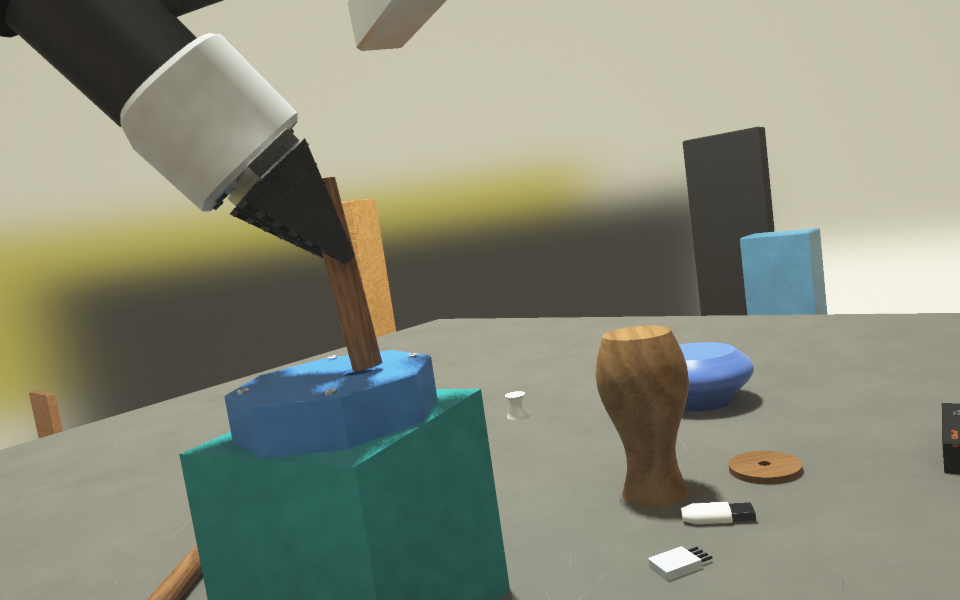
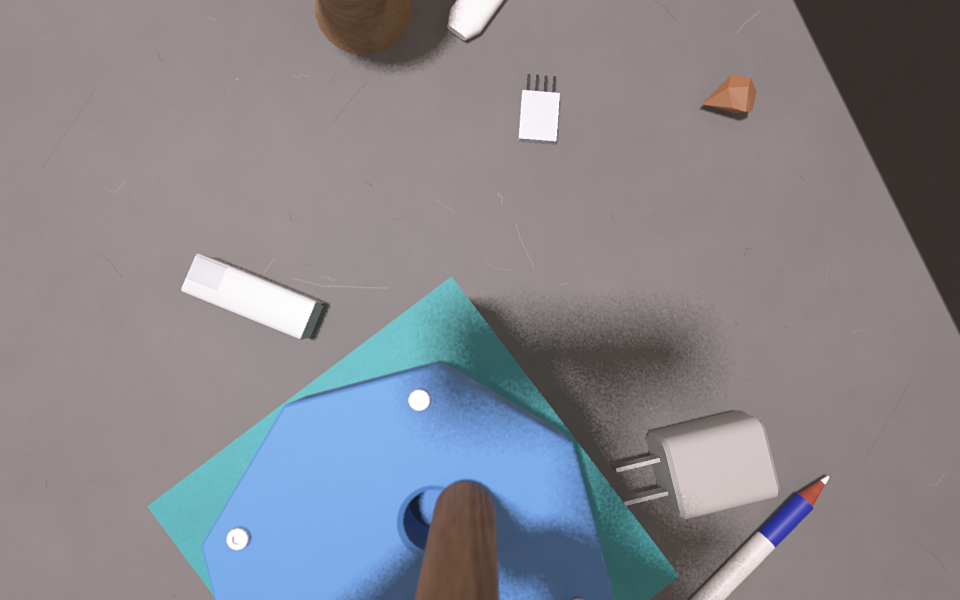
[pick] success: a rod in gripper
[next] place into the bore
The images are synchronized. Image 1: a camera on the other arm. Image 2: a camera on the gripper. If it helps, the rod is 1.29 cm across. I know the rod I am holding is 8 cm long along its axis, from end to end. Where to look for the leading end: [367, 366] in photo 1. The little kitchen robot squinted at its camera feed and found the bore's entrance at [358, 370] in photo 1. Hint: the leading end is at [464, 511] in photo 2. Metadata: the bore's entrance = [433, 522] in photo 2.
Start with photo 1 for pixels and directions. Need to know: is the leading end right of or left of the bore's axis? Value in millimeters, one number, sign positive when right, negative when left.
+4.2
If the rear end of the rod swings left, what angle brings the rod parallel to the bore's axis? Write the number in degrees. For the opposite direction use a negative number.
-5.1
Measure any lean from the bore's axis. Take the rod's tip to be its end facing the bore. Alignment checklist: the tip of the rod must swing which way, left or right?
left
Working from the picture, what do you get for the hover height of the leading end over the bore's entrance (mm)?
2.4 mm
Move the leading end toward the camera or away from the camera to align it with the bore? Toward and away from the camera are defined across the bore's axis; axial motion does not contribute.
Away
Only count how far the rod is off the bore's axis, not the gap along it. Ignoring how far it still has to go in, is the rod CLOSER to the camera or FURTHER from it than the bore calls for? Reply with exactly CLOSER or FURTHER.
CLOSER
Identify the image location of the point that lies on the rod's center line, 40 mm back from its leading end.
[344, 275]
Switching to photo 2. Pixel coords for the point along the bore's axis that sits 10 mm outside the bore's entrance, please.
[431, 537]
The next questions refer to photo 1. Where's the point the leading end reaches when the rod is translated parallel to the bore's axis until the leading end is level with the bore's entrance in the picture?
[368, 371]
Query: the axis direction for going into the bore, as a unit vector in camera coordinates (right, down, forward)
[0.14, 0.98, 0.10]
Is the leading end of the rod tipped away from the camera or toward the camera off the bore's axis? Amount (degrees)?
Toward, 1.1°
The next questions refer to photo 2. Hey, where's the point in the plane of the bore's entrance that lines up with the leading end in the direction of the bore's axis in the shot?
[464, 508]
